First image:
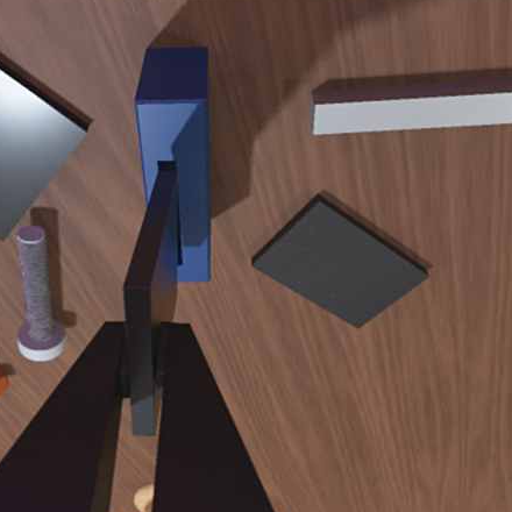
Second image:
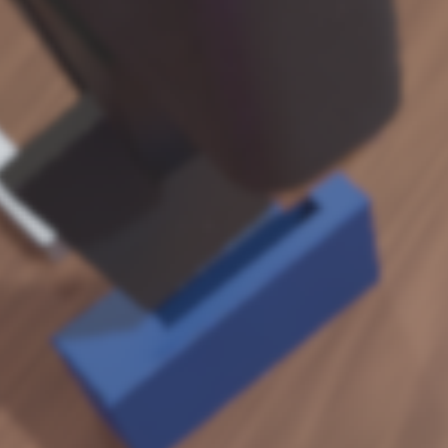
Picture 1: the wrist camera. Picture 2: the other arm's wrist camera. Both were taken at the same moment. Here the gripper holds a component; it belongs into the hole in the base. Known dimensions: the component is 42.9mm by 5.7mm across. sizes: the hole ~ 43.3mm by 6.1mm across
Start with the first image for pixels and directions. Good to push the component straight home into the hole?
No. Swing the component's tail end 3° right and 11° away from the camera, pivoting on its leading end. Turn it 2° counterclockwise, as seen from its tail end. Shift the component 2 mm away from the camera. Then slide it straight in.
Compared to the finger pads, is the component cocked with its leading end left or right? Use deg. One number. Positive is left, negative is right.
-2
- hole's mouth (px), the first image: [170, 217]
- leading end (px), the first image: [168, 234]
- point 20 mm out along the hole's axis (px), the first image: [167, 254]
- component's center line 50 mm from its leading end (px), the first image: [150, 323]
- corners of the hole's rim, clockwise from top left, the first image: [156, 160], [176, 160], [182, 265], [166, 265]
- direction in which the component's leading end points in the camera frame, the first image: [0.05, -0.56, 0.83]
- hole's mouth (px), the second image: [237, 259]
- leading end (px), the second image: [219, 237]
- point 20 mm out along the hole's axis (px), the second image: [223, 214]
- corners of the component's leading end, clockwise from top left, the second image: [132, 295], [289, 160], [306, 178], [148, 315]
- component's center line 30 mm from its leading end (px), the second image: [172, 184]
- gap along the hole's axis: 13 mm
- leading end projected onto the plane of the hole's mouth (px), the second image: [229, 265]
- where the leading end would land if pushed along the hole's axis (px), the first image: [170, 211]
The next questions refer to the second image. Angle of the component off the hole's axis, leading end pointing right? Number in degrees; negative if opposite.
10
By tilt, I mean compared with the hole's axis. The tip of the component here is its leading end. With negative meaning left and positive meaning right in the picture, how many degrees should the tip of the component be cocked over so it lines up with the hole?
-10°
